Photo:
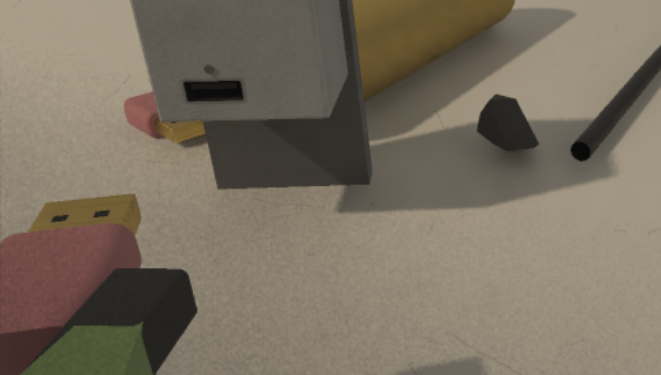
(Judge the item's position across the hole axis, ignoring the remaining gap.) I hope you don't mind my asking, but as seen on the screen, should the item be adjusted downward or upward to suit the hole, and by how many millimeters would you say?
Downward, 6 mm
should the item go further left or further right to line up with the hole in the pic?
further left
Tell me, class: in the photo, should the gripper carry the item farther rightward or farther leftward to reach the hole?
It should carry it farther leftward.
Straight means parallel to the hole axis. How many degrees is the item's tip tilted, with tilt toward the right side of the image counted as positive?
-10°
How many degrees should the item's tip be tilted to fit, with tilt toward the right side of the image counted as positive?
10°
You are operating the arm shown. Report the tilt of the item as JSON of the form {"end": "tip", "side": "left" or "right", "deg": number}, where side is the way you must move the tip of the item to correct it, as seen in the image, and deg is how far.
{"end": "tip", "side": "right", "deg": 10}
